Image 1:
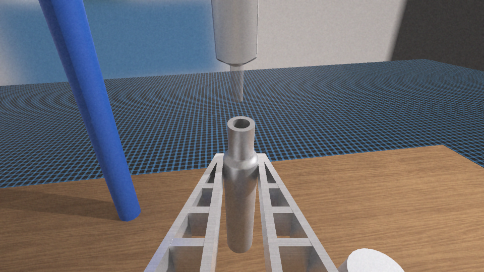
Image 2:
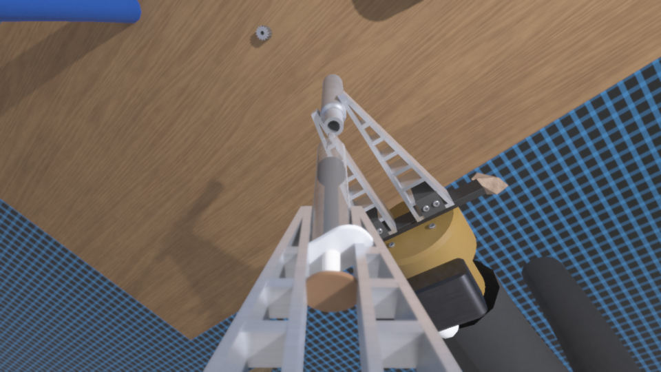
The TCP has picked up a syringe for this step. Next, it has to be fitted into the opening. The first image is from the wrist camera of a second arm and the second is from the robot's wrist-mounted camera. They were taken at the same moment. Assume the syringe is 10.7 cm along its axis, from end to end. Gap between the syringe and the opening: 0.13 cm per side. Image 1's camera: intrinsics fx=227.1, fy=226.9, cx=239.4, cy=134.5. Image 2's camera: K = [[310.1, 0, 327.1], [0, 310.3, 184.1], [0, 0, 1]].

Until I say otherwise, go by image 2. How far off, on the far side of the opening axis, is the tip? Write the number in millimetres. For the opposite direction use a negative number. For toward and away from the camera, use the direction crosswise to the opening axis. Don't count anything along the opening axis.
+0.6
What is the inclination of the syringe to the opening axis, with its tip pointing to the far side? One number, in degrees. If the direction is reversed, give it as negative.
-3
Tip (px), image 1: [237, 99]
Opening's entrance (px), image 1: [241, 123]
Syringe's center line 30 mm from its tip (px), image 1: [235, 20]
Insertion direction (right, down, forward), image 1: [-0.01, 0.80, 0.60]
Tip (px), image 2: [331, 135]
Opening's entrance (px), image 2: [333, 126]
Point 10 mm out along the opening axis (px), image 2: [333, 133]
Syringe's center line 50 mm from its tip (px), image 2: [331, 184]
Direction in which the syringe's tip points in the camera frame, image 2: [0.01, -0.57, 0.82]
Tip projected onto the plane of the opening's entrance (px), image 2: [331, 127]
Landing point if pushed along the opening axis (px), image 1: [237, 123]
